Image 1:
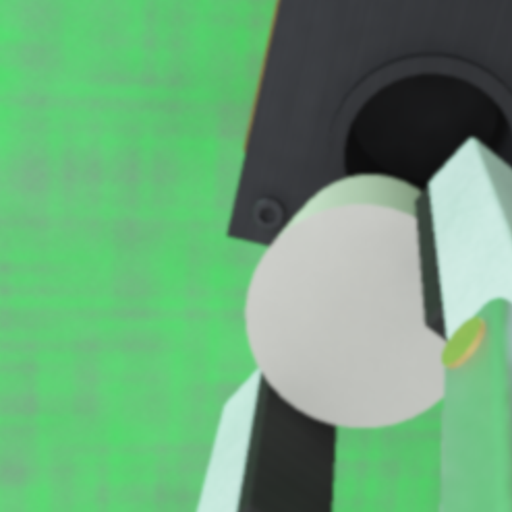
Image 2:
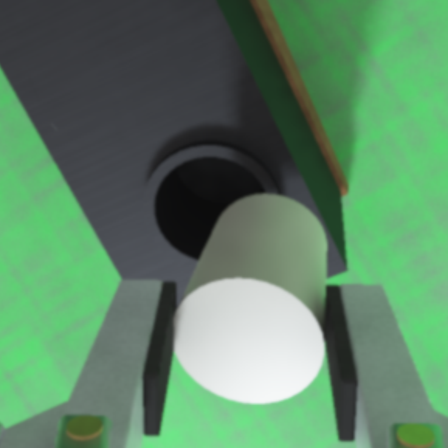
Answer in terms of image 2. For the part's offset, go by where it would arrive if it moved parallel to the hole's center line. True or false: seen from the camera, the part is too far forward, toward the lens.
True

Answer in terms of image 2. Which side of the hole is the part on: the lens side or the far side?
the lens side

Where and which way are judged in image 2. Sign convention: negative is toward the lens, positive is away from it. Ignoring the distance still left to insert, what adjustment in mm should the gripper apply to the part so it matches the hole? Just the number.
1.8

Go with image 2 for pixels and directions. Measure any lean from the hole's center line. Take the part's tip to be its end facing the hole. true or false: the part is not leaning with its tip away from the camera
true

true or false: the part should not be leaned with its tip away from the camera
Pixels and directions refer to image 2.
false

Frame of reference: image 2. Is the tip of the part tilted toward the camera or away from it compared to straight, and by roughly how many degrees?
Toward the camera, 6°

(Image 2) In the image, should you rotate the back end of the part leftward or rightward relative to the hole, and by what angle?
Rightward, 4°

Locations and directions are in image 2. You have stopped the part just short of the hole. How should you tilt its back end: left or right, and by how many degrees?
Right, 4°

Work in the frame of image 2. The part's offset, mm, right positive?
13.1 mm
